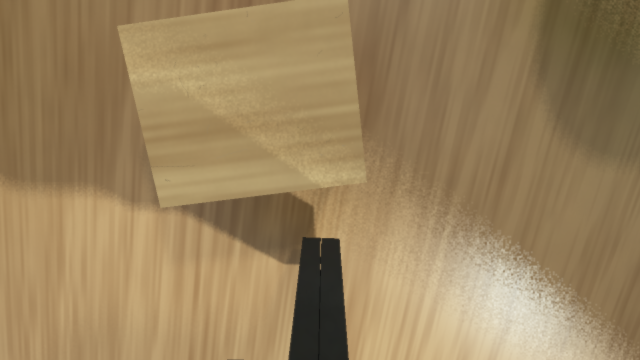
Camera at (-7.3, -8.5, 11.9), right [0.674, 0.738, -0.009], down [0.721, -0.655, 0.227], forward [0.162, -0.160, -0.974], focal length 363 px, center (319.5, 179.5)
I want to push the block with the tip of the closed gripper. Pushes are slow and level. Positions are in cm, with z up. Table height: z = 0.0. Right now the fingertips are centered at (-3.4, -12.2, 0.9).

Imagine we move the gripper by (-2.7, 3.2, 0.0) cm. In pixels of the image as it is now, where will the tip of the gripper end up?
(339, 135)

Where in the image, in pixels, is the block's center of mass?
(264, 104)

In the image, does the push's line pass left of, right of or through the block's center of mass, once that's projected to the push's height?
Right of it

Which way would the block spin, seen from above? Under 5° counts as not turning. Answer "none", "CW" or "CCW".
CCW
